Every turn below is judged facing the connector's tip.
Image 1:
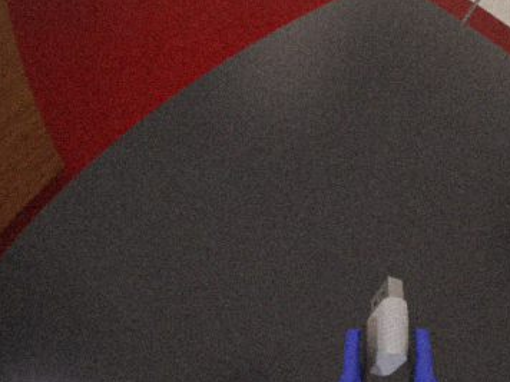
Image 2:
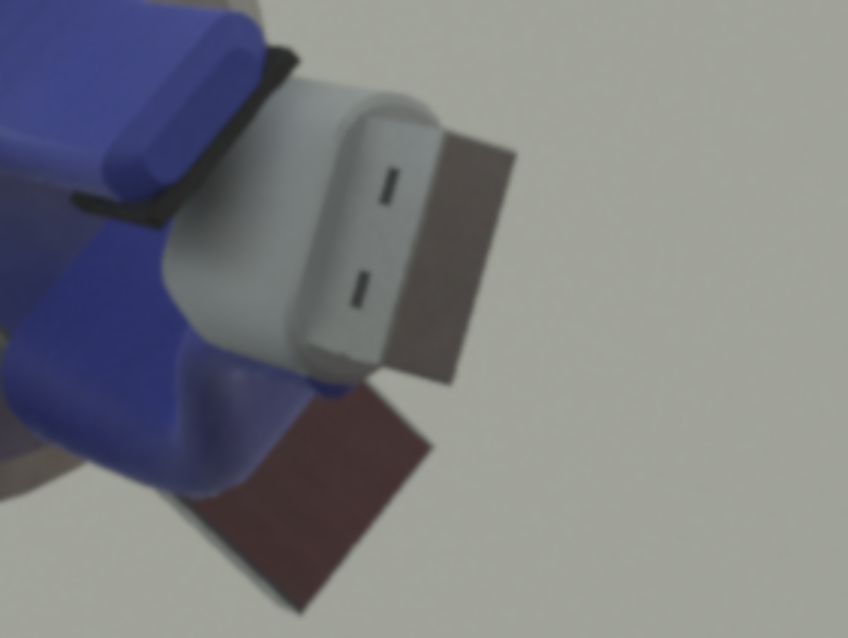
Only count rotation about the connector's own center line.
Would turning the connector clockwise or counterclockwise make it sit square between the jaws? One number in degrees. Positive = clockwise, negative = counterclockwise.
+26

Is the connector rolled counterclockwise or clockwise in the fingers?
counterclockwise
